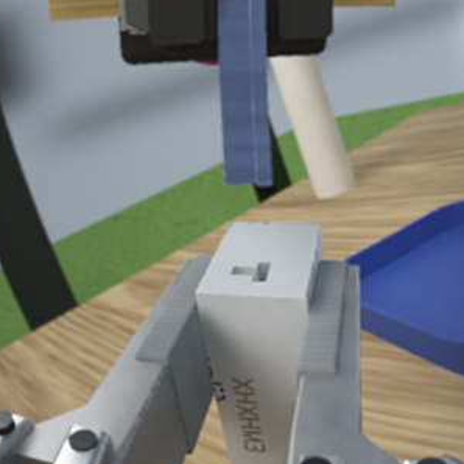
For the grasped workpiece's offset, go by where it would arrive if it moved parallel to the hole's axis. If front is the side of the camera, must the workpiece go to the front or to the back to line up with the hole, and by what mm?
To the back, 17.3 mm.

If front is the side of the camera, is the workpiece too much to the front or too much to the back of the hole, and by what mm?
Too much to the front, 17.3 mm.

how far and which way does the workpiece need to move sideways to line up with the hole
1.1 mm left

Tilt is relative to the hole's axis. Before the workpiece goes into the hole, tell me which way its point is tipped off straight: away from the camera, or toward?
Toward

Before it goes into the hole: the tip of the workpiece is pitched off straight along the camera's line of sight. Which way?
Toward the lens

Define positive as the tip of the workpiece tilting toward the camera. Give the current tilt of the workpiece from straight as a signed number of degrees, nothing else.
11
